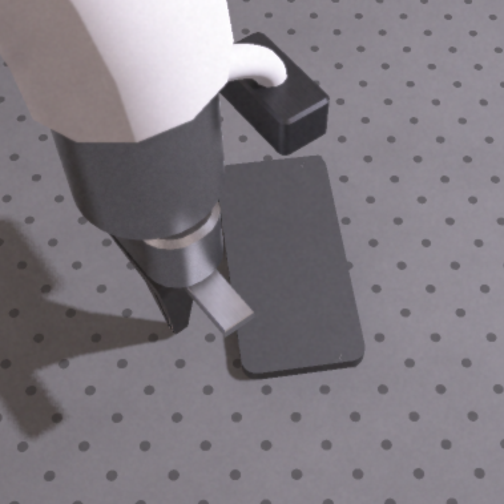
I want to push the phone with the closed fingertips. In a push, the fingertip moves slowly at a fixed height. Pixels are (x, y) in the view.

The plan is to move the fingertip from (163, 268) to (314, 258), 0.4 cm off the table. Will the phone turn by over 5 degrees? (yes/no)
no
